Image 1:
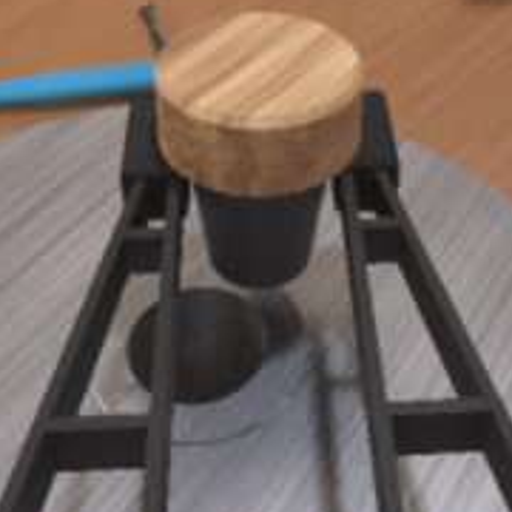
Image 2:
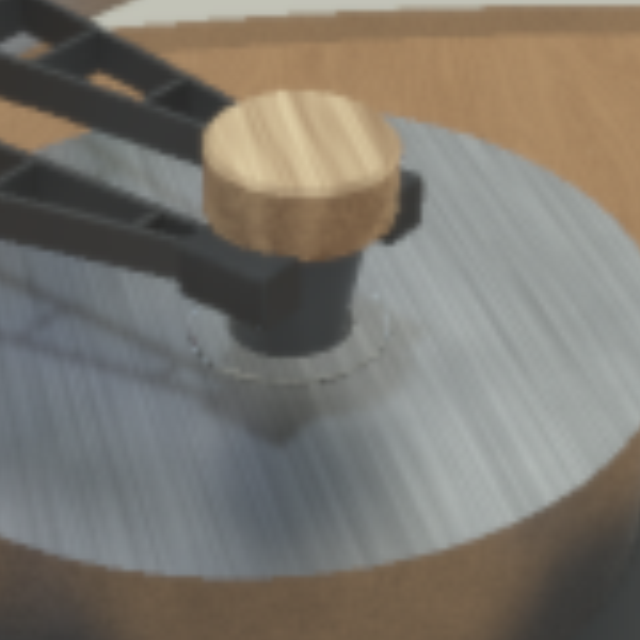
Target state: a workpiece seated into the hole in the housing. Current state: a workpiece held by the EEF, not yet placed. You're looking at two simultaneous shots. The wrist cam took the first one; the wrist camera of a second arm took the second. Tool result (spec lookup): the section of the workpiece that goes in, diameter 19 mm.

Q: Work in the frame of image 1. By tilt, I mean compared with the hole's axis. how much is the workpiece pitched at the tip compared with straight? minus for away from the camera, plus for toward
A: +4°
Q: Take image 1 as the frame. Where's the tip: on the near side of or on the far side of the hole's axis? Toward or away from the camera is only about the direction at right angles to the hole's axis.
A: Far side
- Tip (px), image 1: (259, 251)
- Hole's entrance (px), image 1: (197, 342)
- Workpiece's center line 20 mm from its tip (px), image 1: (259, 139)
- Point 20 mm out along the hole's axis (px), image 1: (187, 243)
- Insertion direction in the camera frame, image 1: [0.01, 0.82, 0.57]
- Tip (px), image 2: (295, 322)
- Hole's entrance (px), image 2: (289, 321)
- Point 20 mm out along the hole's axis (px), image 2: (288, 212)
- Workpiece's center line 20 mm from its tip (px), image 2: (299, 212)
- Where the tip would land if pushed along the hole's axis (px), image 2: (296, 369)
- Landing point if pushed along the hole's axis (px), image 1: (261, 290)
